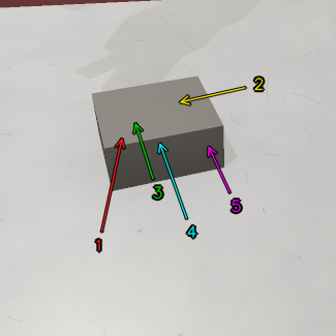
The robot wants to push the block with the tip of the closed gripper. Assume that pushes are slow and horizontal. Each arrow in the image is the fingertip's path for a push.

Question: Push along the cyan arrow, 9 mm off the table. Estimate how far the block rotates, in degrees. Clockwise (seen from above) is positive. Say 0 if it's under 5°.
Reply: 0
